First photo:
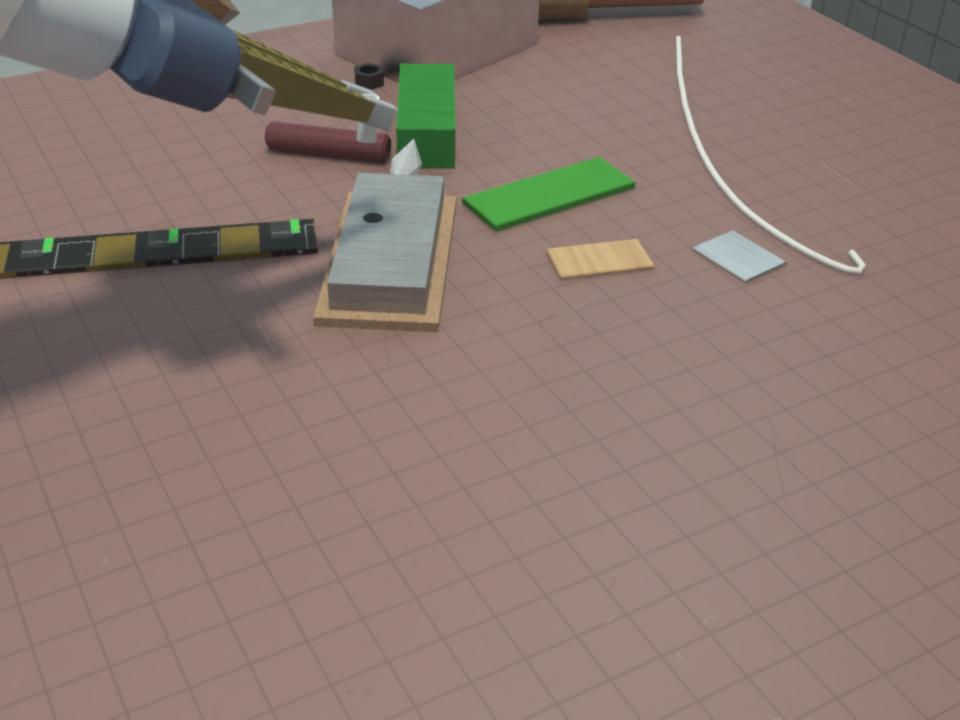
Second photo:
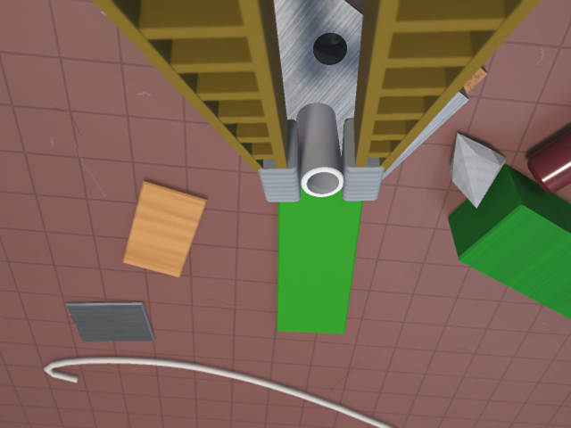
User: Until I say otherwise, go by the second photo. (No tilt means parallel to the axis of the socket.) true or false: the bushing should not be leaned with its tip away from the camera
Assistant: false

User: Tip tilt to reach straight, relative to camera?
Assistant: 10° away from the camera.

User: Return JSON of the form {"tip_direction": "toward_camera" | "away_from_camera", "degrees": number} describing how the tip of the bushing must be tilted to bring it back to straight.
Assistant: {"tip_direction": "away_from_camera", "degrees": 10}

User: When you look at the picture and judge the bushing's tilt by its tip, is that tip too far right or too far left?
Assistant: The tip is too far left.

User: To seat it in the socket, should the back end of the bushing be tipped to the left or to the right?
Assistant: left

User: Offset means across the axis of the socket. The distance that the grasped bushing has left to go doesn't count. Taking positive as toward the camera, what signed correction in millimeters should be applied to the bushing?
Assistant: -4 mm

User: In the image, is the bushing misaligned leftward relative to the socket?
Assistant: Yes
